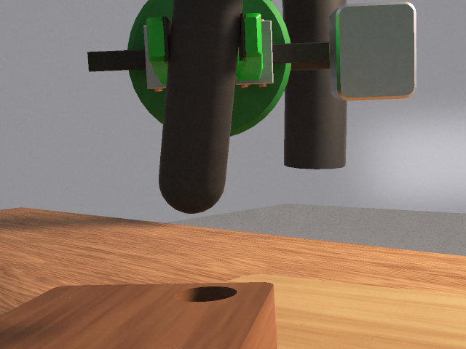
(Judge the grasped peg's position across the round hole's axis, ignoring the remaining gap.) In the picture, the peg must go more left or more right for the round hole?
More right
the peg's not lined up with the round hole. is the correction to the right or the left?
to the right
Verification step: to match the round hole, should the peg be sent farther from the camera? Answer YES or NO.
YES
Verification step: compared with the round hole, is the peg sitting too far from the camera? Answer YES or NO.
NO
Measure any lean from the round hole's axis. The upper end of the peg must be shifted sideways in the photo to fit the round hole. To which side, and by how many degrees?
Left, 8.7°
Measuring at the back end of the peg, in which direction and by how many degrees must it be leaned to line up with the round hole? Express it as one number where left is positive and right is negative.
+8.7°
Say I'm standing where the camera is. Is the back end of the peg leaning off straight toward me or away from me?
Toward
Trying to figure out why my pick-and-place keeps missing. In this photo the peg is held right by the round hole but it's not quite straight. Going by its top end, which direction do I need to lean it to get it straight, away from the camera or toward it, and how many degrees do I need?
Away from the camera, 4.8°
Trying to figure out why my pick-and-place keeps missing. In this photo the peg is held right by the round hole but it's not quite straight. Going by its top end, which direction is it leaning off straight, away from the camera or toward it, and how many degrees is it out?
Toward the camera, 4.8°
